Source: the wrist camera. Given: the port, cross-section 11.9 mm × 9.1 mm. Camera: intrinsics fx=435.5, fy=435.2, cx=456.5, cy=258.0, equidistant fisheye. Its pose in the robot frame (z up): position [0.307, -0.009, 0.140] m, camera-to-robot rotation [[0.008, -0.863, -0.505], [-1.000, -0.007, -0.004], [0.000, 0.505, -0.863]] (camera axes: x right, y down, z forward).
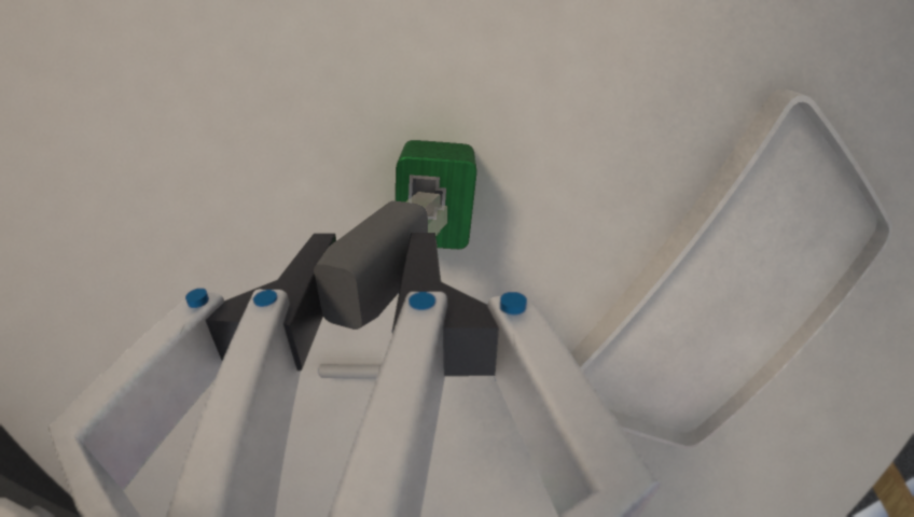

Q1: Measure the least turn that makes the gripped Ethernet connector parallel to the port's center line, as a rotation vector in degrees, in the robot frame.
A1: [19, -2, 0]
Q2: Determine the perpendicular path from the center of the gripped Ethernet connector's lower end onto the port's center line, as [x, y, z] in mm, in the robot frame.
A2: [2.3, 2.2, 0.0]
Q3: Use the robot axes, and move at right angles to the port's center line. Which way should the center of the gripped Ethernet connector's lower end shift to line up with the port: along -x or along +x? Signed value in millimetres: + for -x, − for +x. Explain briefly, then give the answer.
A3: Move right ≈ -2.5 mm, along [-0.17, -0.99, 0.00]
Move farther from the camera ≈ -1.9 mm, along [-0.99, 0.17, 0.00]
x: -2.5 × -0.17 + -1.9 × -0.99 = 2.3 mm
=> -2.3
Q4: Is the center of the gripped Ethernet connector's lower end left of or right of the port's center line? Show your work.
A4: Tip at (429, 211), port at (423, 197)
Gap along the axis ≈ 5.0 mm
Pushed straight in, it lands at (430, 204)
Its miss has a component of 8.5 px right
Scale that way ≈ 3.35 px/mm
Offset = 8.5 / 3.35 = 2.5 mm
=> right
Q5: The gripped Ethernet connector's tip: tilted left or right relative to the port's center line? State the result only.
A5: right
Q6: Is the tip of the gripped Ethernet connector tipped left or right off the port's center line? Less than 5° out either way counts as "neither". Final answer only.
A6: right
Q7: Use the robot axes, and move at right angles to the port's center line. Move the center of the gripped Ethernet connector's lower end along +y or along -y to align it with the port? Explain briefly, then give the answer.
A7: Move right ≈ -2.5 mm, along [-0.17, -0.99, 0.00]
Move farther from the camera ≈ -1.9 mm, along [-0.99, 0.17, 0.00]
y: -2.5 × -0.99 + -1.9 × 0.17 = 2.2 mm
=> +y
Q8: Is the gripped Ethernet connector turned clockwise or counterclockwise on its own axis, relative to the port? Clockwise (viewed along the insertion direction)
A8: counterclockwise
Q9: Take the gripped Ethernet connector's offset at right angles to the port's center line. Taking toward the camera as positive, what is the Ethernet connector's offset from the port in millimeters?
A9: -1.9 mm
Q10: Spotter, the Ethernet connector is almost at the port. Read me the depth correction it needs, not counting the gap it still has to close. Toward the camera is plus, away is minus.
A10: +1.9 mm
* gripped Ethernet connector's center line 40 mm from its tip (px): (358, 277)
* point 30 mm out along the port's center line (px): (414, 246)
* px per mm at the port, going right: 3.4
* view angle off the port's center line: 23°
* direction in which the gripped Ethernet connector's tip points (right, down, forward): [0.33, -0.44, 0.83]
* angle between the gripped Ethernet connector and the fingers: 20°
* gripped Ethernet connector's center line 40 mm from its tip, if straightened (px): (419, 290)
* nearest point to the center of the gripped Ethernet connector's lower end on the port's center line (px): (422, 204)
